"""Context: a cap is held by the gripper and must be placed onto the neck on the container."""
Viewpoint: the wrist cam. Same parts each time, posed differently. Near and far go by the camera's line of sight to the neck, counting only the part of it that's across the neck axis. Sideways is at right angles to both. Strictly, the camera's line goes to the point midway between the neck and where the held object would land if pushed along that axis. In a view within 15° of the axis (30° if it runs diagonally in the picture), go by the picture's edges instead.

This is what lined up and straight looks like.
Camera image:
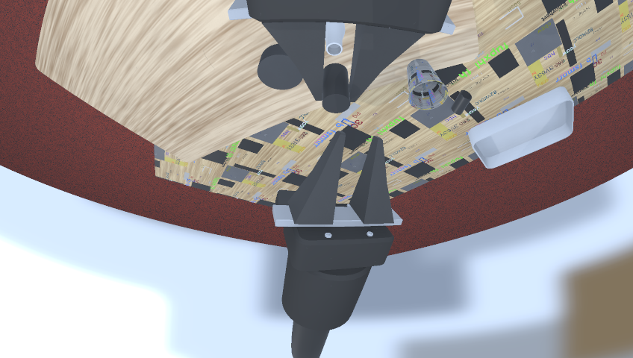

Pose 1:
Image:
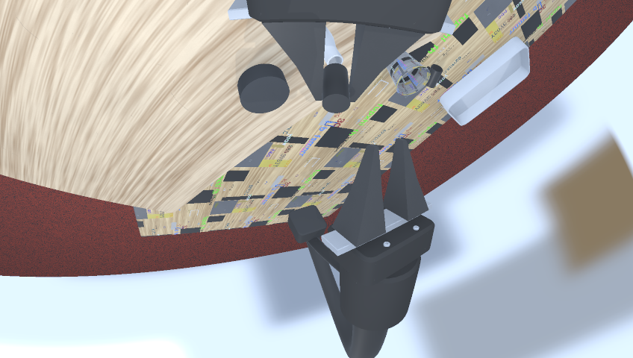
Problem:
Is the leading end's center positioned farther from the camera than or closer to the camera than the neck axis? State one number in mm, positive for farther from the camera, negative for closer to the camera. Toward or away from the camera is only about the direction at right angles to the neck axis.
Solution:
-4.3
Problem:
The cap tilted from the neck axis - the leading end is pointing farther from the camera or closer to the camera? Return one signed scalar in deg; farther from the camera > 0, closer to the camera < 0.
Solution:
11
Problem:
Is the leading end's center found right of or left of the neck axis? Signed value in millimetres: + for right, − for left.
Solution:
-4.2
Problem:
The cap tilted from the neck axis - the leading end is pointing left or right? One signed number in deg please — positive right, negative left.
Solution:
17

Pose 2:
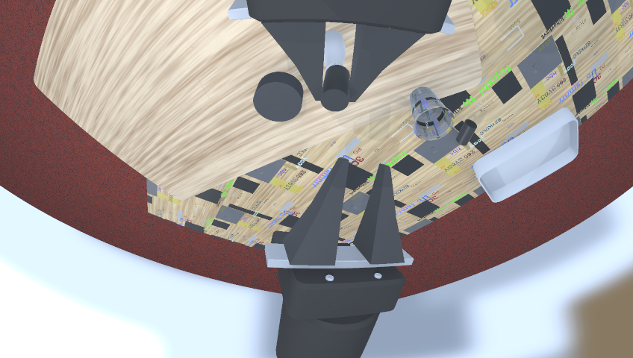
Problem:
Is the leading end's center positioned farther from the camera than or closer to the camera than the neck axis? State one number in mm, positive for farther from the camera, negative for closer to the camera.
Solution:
0.4
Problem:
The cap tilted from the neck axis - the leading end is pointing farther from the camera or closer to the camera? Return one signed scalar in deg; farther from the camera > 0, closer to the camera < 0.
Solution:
-1
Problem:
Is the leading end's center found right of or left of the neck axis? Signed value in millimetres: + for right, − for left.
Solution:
1.7
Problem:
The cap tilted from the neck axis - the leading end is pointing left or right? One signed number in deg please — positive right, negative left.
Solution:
6

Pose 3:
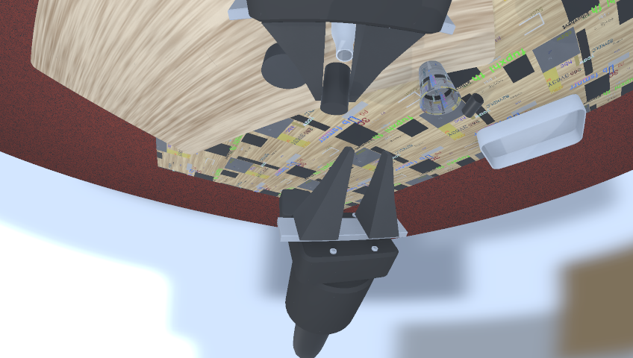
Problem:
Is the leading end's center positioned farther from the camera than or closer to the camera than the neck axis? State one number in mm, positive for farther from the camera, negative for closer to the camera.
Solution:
-0.6
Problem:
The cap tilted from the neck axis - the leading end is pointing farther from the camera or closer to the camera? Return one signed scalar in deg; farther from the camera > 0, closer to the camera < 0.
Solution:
-11
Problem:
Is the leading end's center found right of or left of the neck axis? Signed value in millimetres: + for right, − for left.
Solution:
-4.9
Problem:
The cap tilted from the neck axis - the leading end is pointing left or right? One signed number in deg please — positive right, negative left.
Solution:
4

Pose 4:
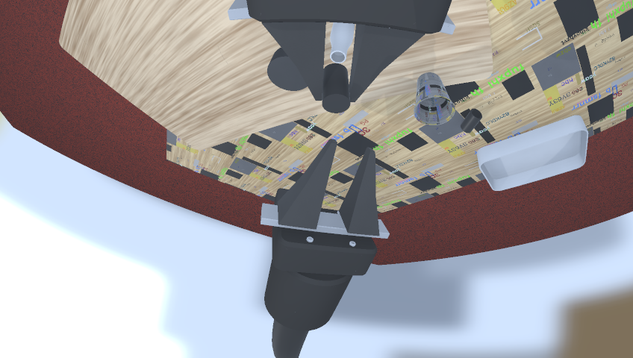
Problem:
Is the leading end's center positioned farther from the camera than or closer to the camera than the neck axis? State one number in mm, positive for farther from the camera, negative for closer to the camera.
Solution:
-4.9
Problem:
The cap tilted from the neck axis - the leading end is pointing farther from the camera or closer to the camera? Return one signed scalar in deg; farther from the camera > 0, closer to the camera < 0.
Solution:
1
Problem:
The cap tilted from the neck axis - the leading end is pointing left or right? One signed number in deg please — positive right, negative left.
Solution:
-7

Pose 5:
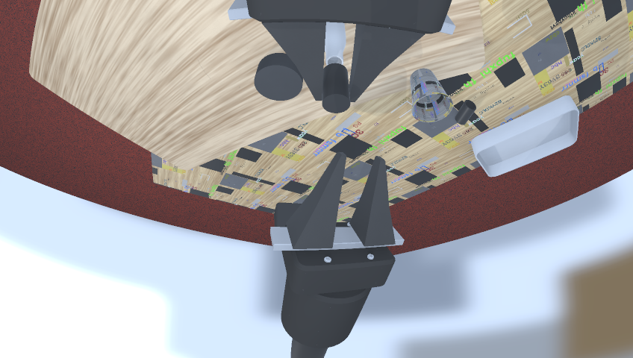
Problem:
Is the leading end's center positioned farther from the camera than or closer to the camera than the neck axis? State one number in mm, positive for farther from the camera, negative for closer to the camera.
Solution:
0.1
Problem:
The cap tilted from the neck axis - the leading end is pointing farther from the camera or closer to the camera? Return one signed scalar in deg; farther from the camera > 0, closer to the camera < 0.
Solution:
0
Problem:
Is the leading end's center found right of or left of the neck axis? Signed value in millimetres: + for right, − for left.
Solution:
0.0
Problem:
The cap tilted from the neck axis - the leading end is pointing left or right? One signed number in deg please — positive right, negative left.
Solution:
0

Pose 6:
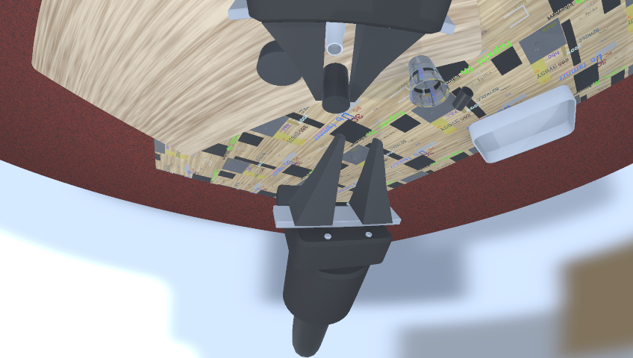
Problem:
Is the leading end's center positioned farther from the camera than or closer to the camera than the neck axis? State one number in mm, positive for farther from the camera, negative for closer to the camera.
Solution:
0.0
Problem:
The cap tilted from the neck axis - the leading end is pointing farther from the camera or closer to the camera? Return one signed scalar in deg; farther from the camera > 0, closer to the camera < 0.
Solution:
0
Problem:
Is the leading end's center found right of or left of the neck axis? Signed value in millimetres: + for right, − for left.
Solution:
0.0
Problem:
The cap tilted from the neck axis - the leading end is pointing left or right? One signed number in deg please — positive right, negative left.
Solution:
0

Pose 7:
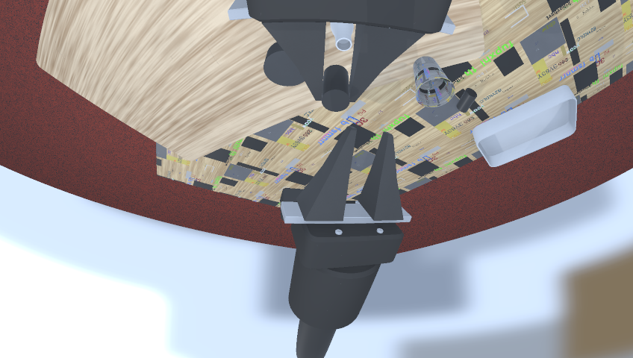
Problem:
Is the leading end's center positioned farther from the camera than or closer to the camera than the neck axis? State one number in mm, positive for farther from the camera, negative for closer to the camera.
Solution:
5.9
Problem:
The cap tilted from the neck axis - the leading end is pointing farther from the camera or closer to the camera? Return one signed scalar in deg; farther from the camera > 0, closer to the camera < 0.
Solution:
8
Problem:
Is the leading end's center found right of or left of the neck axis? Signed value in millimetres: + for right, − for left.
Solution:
-7.2
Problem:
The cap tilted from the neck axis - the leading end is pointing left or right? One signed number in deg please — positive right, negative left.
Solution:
1
